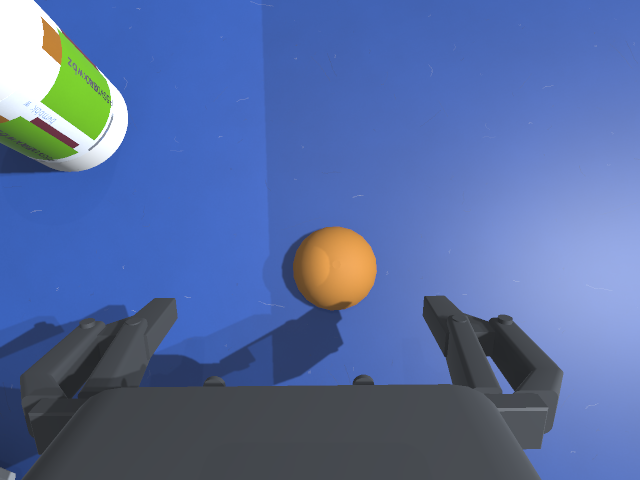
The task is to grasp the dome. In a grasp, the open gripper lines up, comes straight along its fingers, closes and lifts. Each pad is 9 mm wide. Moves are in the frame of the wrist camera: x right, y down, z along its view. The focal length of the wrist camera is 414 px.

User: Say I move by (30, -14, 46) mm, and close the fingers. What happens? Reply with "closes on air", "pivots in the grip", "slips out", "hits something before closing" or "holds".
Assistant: holds

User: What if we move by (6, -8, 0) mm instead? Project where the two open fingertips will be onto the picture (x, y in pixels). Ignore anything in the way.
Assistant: (193, 287) and (439, 285)

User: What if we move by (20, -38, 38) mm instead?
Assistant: (245, 216) and (444, 214)

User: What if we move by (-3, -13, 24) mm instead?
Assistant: (189, 270) and (404, 269)

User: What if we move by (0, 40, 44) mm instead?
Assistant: (207, 374) and (401, 372)

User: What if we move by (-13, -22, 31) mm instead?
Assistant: (170, 249) and (378, 247)

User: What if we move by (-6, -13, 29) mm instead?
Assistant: (186, 269) and (394, 268)

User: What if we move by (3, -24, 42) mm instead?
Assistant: (213, 244) and (408, 243)
